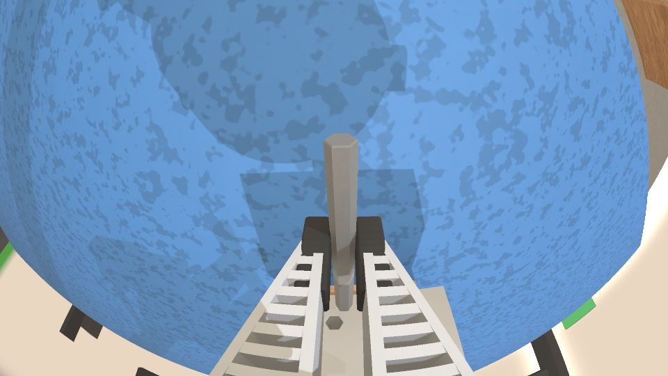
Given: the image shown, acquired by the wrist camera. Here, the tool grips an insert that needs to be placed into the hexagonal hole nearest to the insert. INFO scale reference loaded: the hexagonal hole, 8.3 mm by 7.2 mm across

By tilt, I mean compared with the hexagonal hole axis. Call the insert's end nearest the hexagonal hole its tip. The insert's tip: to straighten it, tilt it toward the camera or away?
Toward, by 3°.

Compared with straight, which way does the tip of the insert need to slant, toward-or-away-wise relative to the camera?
Toward the camera

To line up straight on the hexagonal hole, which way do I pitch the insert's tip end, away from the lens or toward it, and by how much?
Toward the lens, 3°

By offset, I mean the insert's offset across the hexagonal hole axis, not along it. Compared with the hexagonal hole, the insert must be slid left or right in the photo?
Left

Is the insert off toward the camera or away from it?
away

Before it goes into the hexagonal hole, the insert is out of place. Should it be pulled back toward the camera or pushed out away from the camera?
Pulled back

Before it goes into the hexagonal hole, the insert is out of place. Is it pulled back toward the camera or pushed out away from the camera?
Pushed out
